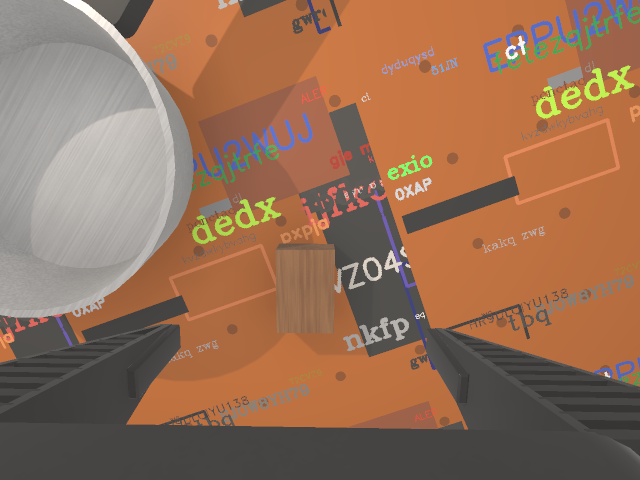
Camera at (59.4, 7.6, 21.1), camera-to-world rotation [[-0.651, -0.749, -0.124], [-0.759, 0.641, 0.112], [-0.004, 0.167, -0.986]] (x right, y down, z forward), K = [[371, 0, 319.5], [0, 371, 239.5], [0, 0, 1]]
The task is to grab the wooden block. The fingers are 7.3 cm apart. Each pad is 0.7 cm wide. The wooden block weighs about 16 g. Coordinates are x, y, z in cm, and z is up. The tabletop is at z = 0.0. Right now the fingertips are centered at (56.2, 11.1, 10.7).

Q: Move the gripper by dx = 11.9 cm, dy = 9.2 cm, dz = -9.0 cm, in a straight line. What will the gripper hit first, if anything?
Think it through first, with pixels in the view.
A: Path of the gripper's tip: (303, 337) to (30, 208)
Height above the table: 10.7 cm to 1.7 cm
After 12.1 cm, a finger hits the pan at (162, 227).
Answer: The pan
